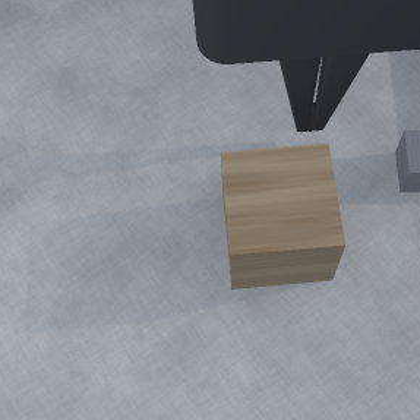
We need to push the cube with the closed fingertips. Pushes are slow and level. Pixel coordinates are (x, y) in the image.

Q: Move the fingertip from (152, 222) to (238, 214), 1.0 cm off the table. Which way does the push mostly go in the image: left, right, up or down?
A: right

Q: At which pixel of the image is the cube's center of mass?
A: (278, 218)

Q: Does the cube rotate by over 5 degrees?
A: Yes
